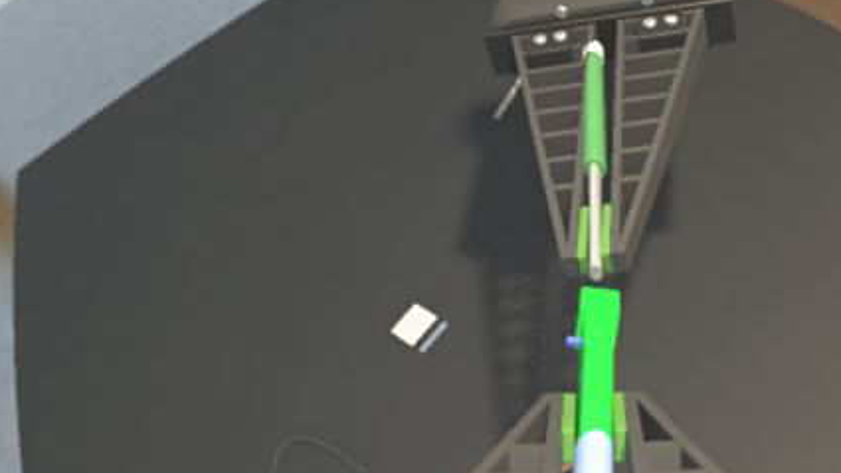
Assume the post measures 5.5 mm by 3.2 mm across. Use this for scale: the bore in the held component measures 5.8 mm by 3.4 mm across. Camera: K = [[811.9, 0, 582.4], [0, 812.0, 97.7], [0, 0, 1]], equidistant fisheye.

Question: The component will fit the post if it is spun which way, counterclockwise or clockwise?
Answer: counterclockwise
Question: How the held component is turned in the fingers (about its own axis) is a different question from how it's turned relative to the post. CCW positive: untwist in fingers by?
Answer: +8°
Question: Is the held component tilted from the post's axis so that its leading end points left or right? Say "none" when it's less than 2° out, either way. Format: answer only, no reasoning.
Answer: none
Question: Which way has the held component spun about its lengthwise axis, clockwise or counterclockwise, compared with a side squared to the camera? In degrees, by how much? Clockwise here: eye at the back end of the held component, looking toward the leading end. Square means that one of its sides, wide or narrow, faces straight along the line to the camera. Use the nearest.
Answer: 5° clockwise
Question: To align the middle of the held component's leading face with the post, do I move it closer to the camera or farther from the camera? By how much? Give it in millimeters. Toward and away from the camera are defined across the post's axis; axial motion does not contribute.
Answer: 3.2 mm closer
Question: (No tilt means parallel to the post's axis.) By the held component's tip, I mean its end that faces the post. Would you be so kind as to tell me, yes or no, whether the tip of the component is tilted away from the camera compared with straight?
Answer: Yes
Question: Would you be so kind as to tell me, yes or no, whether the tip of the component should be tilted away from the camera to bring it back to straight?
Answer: No
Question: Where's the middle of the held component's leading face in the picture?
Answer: (597, 308)
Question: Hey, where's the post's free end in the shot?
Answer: (595, 273)
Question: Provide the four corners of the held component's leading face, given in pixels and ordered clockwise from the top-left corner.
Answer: (581, 286), (619, 290), (613, 329), (576, 325)
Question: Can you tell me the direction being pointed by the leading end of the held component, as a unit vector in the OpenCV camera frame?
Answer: [0.03, -0.28, 0.96]
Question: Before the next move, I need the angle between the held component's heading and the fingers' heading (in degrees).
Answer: 17
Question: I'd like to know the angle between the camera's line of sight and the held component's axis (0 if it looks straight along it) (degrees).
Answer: 31
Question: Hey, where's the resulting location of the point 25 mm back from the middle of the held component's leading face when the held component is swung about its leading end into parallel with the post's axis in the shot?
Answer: (598, 386)
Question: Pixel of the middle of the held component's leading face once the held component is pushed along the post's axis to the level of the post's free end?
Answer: (597, 281)
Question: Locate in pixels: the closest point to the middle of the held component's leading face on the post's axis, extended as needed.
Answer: (596, 300)
